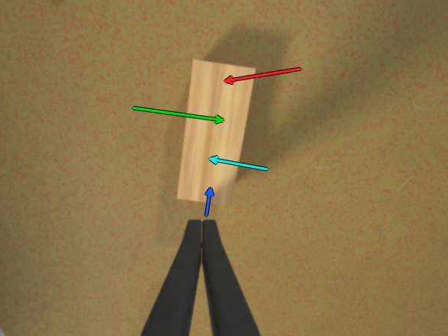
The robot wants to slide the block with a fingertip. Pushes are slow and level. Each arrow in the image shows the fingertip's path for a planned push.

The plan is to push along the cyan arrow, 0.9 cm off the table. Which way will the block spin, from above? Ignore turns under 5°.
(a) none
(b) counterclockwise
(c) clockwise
c

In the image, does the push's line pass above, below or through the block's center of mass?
Below it

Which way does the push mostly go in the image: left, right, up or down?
left
